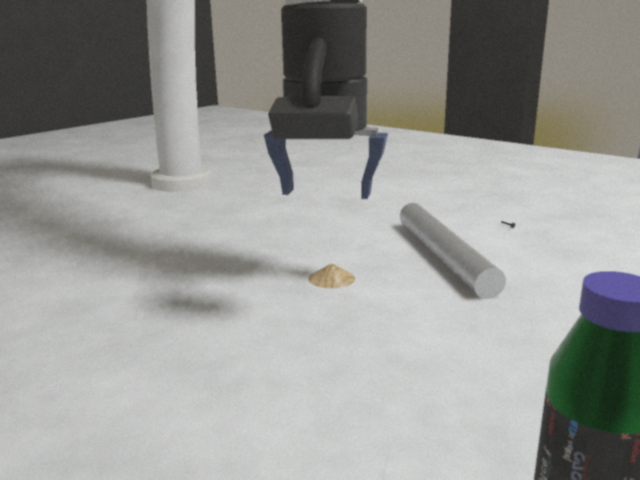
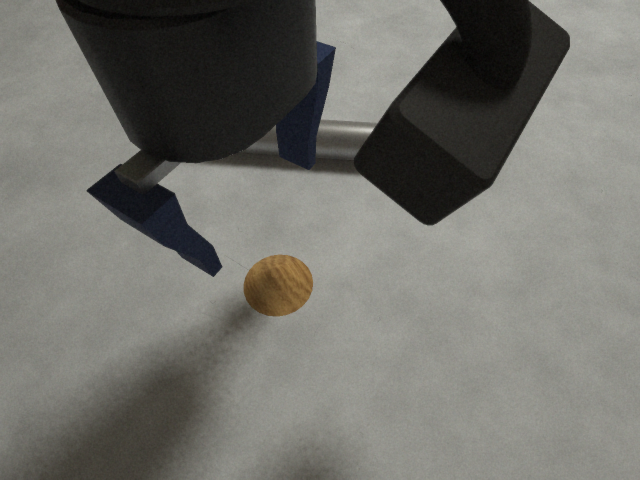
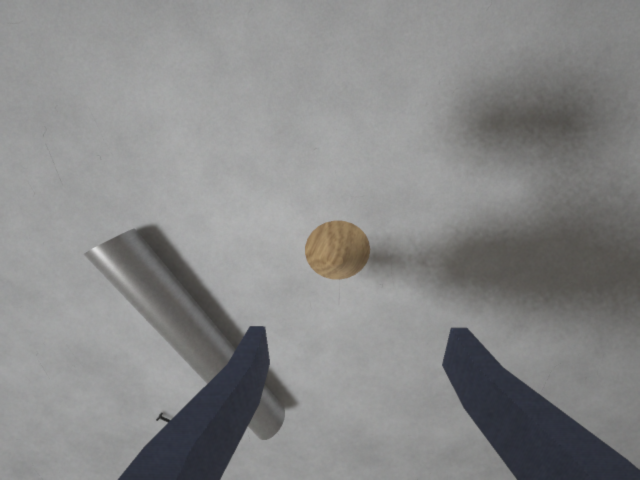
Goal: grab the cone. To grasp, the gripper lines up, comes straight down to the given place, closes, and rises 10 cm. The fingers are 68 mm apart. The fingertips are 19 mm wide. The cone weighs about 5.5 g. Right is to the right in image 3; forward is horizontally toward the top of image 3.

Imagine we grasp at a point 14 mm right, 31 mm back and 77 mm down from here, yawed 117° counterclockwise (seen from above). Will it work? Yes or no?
No
